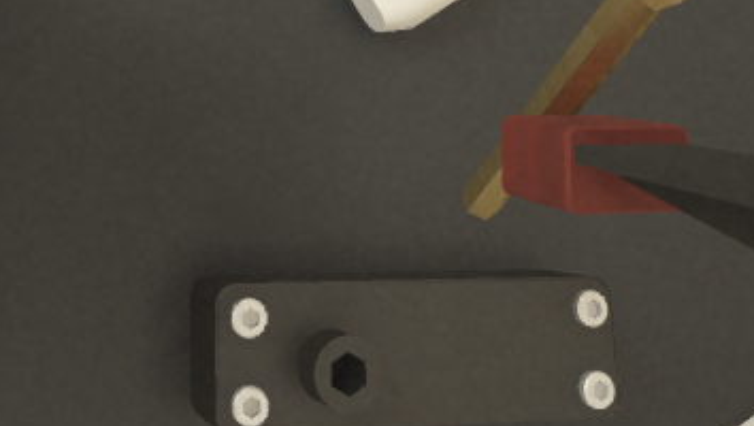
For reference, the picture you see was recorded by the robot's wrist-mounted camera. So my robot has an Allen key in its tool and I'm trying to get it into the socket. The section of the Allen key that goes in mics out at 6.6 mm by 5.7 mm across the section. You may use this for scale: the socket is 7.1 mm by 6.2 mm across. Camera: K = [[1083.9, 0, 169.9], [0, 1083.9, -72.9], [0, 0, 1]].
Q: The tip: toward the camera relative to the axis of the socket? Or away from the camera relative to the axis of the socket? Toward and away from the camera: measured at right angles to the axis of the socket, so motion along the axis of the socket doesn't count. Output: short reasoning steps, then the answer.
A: Tip at (478,203), socket at (348,374)
Gap along the axis ≈ 10.8 mm
Pushed straight in, it lands at (447,202)
Its miss has a component of 74.7 px away from the camera
Scale that way ≈ 5.48 px/mm
Offset = 74.7 / 5.48 = 13.6 mm
Answer: away
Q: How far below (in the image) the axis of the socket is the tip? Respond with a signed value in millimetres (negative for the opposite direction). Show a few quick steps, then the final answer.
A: Tip at (478,203), socket at (348,374)
Gap along the axis ≈ 10.8 mm
Pushed straight in, it lands at (447,202)
Its miss has a component of 189.0 px up in the image
Scale that way ≈ 6.11 px/mm
Offset = 189.0 / 6.11 = 30.9 mm
Answer: -30.9
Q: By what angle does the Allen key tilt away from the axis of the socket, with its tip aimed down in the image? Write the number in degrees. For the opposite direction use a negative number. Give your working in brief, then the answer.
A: Tip at (478,203)
50 mm back along its center line: (624,15)
If it were straight, that would be at (685,211)
The difference has a component of 188.2 px up in the image
At about 7.77 px/mm, that's 188.2 / 7.77 = 24.2 mm
Its rear end leans asin(24.2 / 50) = 29° that way, so its tip points down in the image
Answer: 29
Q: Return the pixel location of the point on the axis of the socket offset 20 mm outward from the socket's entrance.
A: (401,397)
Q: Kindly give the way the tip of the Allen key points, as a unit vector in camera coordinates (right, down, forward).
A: [-0.19, 0.68, 0.71]
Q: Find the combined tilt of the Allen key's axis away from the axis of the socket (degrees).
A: 30
